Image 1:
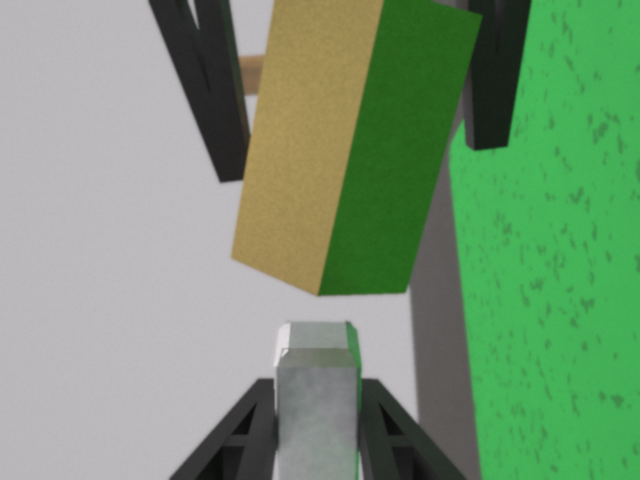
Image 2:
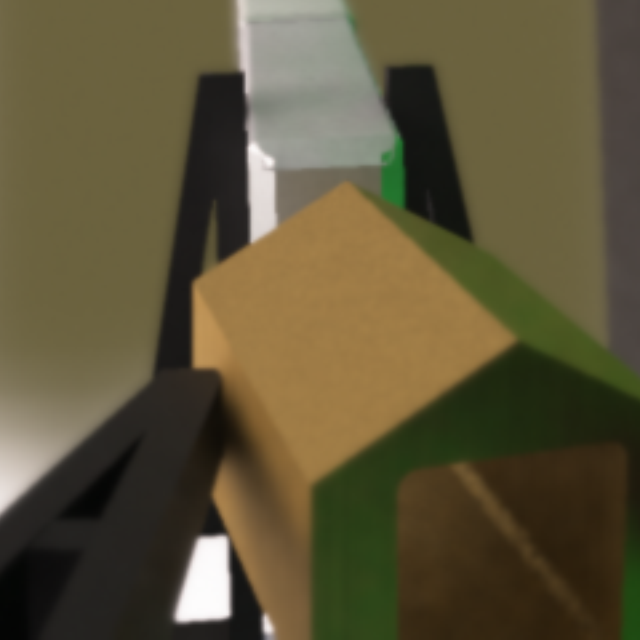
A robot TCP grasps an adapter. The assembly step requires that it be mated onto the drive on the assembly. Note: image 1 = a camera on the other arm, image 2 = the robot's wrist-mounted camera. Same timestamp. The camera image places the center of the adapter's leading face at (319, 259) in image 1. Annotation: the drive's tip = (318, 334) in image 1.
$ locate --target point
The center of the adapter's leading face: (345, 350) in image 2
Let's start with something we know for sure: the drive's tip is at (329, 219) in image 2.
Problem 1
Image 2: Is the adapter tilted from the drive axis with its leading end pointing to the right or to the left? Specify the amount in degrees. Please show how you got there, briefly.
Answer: Leading end at (345, 350)
30 mm back along its center line: (489, 539)
If it were straight, that would be at (383, 553)
The difference has a component of 107.3 px to the right
At about 18.07 px/mm, that's 107.3 / 18.07 = 5.9 mm
Its rear end leans asin(5.9 / 30) = 11° that way, so its leading end points to the left
Answer: 11° left
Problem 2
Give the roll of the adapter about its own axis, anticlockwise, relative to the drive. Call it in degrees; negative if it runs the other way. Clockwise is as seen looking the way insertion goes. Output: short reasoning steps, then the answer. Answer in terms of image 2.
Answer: Across its leading end, its midline runs from (193, 368) to (488, 334)
Matched to the drive, that would run from (193, 372) to (488, 330)
So it's rolled about 2° clockwise
Answer: -2
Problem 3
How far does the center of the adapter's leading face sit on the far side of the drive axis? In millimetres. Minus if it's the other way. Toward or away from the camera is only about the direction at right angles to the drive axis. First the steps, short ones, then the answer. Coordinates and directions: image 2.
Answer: Image 2: leading end at (345, 350), drive at (329, 219)
Image 1: leading end at (319, 259), drive at (318, 334)
Let g be the gap along the axis, d the offset away from image 2's camera, and s the offset to the right in image 2
s ≈ -0.7 mm
In image 2 it looks 9.6 mm out along the axis: 0.3 g + 0.96 d + 0.01 s = 9.6
In image 1 it looks 10.0 mm out along the axis: 0.89 g - 0.45 d + 0.07 s = 10.0
Solving: g = 14.1 mm, d = 5.6 mm
Answer: 5.6
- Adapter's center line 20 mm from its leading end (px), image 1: (351, 112)
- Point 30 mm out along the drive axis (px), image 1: (318, 136)
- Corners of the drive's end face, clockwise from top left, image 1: (285, 319), (350, 319), (354, 351), (281, 351)
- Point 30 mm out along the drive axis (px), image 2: (357, 357)
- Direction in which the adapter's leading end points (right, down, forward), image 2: [-0.32, -0.15, 0.94]
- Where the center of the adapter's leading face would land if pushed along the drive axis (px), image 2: (333, 286)
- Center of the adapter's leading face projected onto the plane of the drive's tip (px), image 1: (319, 352)
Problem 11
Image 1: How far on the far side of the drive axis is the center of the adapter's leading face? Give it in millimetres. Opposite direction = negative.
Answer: -5.8
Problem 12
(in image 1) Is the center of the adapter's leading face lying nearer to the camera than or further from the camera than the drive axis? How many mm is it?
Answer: 5.8 mm nearer
